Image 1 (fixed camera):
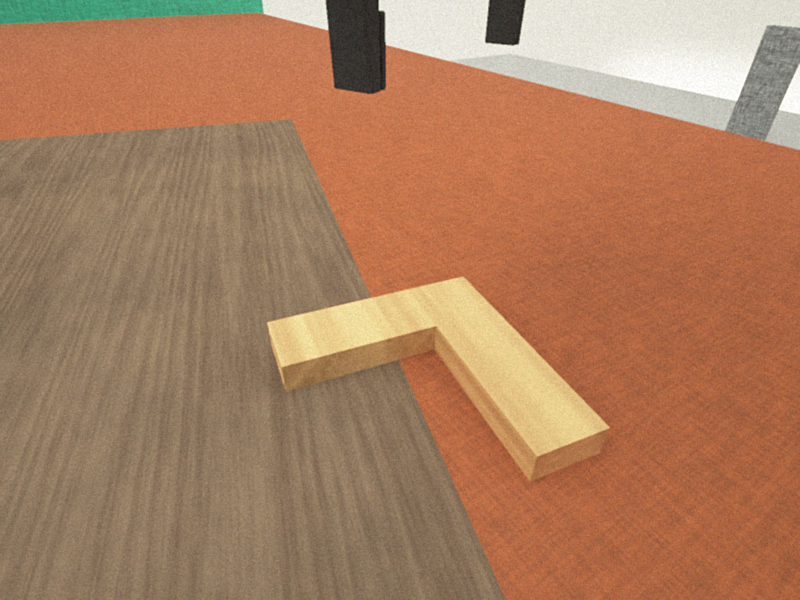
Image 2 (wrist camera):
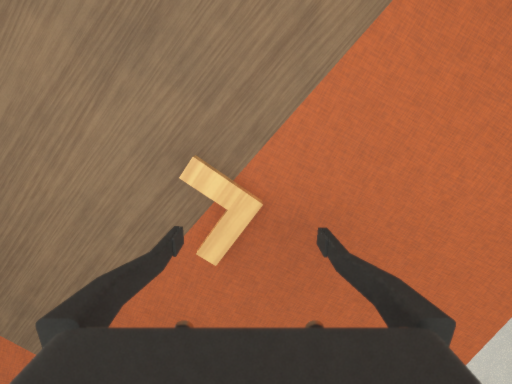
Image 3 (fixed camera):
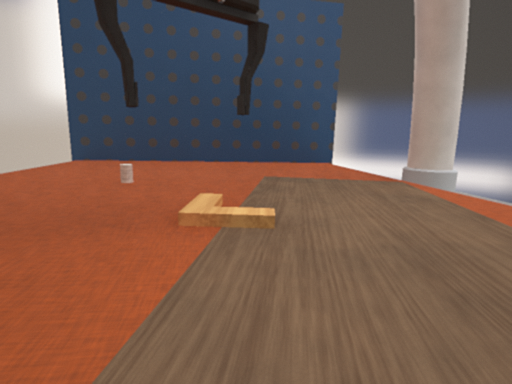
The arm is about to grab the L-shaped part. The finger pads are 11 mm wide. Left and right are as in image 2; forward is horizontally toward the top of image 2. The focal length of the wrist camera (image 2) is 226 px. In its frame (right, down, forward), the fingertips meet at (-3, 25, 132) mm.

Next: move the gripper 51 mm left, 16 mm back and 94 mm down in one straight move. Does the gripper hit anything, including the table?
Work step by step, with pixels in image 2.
Path of the gripper's tip: (250, 235) to (200, 206)
Height above the table: 87 mm to -7 mm
After 89 mm, a finger hits the L-shaped part at (248, 205).
Answer: Yes.
